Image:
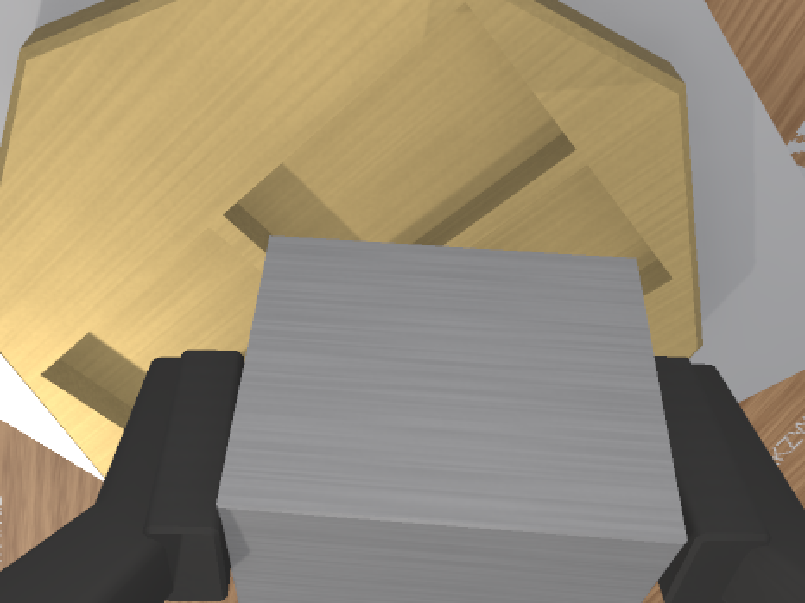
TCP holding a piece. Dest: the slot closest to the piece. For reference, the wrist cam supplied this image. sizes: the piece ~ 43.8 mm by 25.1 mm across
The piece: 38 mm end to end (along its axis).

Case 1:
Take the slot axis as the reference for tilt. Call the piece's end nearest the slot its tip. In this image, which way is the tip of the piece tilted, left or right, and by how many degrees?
Right, 6 degrees
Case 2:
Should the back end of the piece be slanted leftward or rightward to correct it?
It should be slanted rightward.
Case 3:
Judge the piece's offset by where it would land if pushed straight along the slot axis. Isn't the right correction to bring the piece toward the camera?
Yes
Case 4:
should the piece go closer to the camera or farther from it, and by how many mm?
closer to the camera, 7 mm
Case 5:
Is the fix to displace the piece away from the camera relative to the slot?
No
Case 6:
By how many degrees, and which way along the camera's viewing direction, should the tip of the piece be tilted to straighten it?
9° away from the camera
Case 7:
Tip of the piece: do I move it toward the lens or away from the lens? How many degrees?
Away from the lens, 9°
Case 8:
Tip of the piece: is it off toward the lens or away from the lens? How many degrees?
Toward the lens, 9°
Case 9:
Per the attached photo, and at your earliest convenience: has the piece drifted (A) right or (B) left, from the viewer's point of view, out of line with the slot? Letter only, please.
A
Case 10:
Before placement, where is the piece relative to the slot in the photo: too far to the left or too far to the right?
It's too far to the right.
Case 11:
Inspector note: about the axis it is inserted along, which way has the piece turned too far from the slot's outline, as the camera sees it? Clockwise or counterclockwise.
clockwise
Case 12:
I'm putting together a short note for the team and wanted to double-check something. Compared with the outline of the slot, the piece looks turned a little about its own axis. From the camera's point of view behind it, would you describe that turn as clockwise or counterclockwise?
Clockwise
